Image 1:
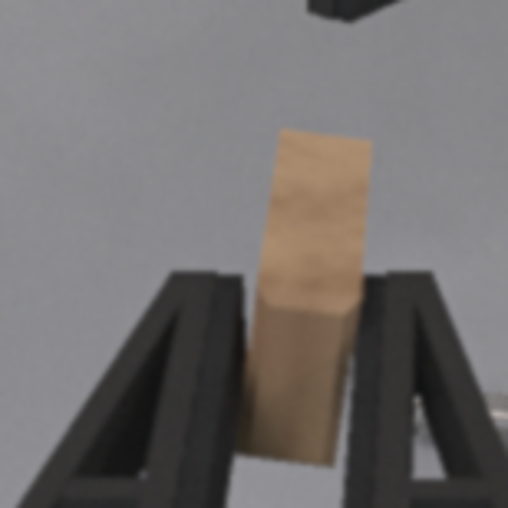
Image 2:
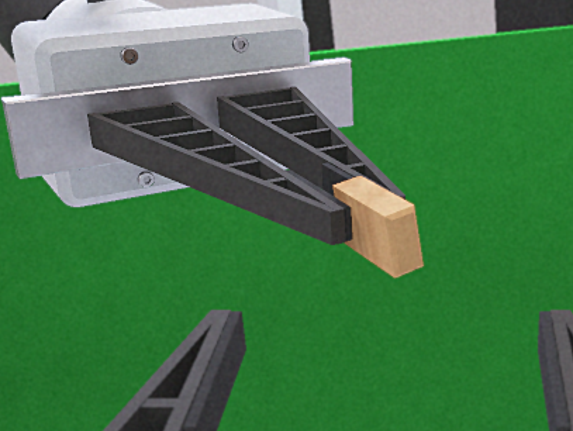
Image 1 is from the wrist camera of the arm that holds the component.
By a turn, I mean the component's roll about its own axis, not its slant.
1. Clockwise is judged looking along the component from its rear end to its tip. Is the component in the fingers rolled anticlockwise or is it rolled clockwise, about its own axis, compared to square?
Clockwise
